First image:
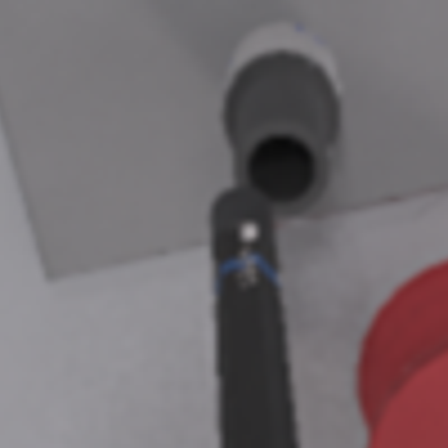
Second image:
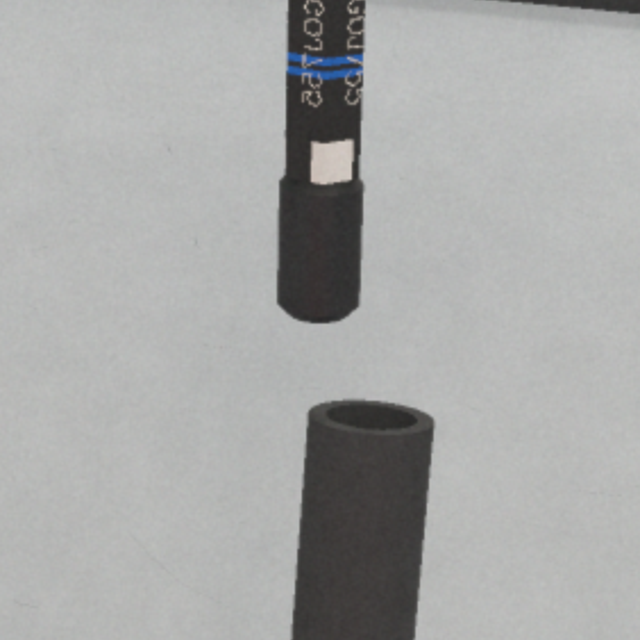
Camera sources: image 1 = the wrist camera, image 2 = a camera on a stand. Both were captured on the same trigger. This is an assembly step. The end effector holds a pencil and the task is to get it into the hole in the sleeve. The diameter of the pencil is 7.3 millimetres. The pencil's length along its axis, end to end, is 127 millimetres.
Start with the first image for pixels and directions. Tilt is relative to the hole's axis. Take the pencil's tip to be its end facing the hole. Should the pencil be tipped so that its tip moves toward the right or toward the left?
Its tip should move toward the right.
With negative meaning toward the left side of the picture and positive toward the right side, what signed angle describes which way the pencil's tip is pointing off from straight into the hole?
-3°
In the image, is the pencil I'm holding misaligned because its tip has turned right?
No
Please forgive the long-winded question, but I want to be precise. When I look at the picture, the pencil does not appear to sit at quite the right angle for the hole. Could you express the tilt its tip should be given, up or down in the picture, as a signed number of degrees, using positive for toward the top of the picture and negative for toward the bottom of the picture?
-7°
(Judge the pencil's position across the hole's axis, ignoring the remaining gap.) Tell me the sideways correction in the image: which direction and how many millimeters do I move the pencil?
Right, 4.5 mm
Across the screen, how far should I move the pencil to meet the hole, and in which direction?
4.5 mm to the right
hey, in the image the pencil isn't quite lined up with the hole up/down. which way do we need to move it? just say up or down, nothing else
up
